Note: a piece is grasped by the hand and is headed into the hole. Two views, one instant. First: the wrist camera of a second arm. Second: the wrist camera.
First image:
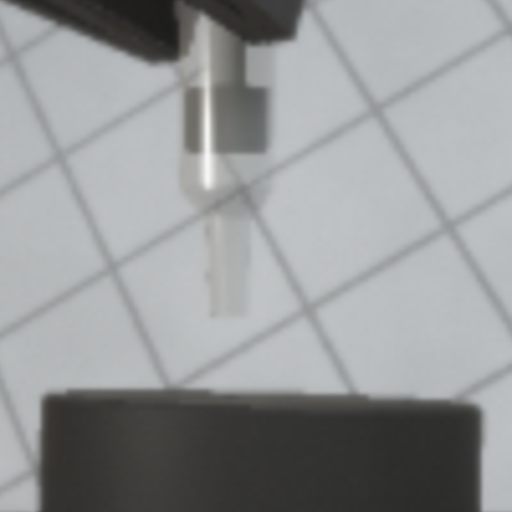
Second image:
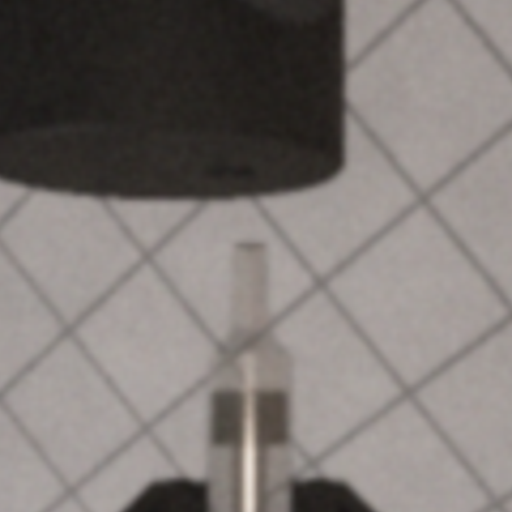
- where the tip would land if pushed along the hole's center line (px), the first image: (227, 393)
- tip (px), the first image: (229, 317)
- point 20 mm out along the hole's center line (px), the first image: (218, 190)
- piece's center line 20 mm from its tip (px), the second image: (249, 420)
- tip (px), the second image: (250, 245)
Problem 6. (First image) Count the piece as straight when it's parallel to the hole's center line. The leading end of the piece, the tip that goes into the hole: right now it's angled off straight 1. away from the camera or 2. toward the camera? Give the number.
1
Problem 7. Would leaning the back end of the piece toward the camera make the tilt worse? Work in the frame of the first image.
Yes
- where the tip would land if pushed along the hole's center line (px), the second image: (250, 179)
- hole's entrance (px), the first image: (212, 394)
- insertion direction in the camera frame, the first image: [-0.03, 1.00, -0.03]
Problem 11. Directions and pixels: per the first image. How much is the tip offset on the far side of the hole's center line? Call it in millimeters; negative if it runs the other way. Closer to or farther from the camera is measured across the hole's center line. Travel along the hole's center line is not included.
+4.4
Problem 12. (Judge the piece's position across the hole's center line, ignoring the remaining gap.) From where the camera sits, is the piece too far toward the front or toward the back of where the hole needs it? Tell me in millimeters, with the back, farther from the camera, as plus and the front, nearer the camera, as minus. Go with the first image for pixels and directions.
+4.4 mm
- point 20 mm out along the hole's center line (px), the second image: (229, 351)
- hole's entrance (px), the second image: (230, 172)
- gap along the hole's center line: 7.7 mm
